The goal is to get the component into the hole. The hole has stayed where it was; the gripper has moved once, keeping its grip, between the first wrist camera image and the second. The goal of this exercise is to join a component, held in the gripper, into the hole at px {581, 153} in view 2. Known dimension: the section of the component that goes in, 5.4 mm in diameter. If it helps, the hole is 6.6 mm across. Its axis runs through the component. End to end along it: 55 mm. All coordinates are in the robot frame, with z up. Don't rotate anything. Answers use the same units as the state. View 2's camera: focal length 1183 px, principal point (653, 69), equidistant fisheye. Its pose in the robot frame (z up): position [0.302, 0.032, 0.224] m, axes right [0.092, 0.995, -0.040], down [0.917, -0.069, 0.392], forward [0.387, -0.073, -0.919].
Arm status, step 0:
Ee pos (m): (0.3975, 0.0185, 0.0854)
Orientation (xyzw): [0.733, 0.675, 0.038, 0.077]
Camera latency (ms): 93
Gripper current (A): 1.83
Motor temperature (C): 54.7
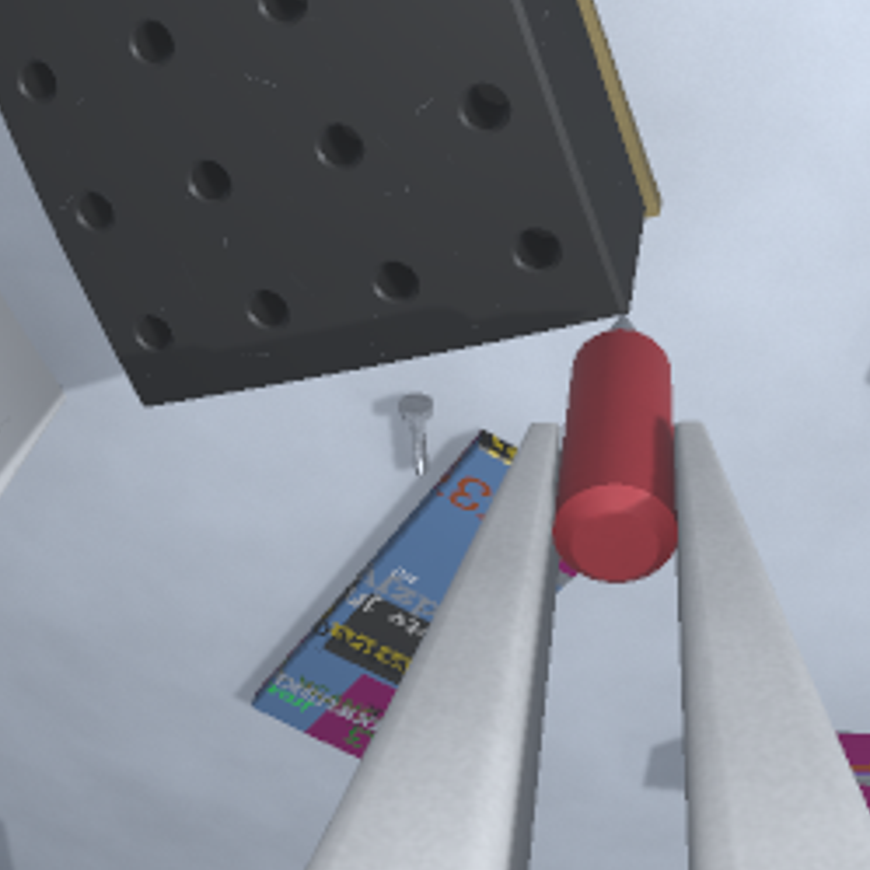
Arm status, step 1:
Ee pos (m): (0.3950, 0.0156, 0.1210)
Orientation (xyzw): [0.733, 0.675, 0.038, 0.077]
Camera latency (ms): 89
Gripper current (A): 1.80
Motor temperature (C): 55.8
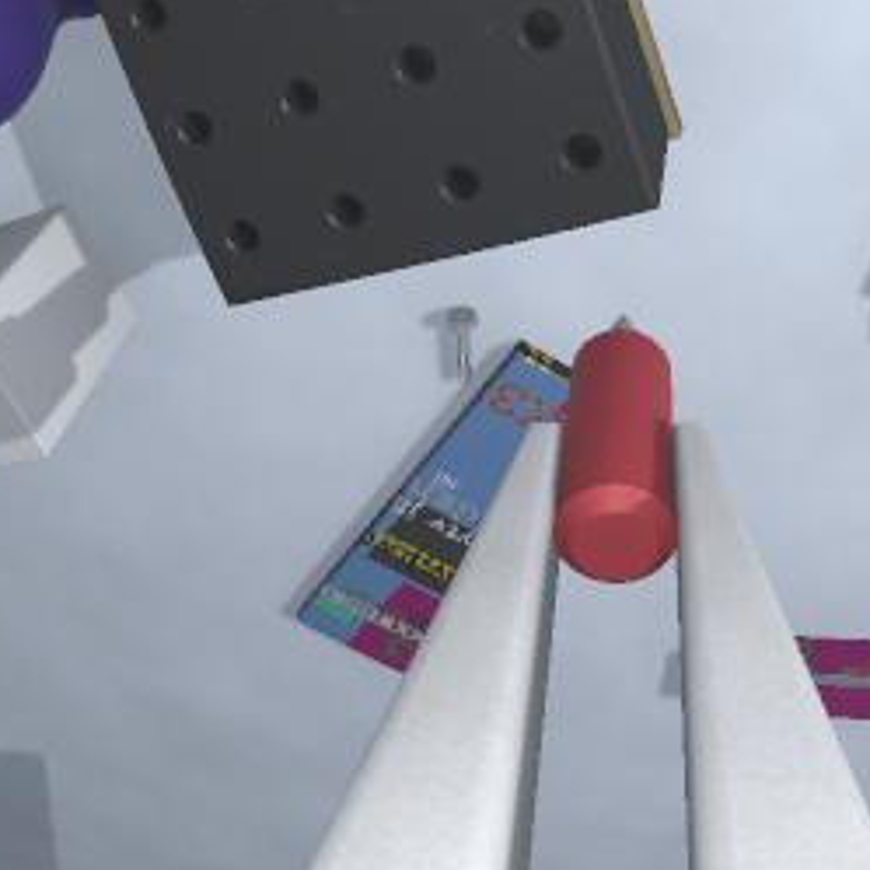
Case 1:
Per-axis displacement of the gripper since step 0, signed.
(-0.0025, -0.0029, 0.0356)

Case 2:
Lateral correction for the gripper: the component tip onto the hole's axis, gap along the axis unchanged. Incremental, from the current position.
(-0.0092, -0.0099, -0.0008)
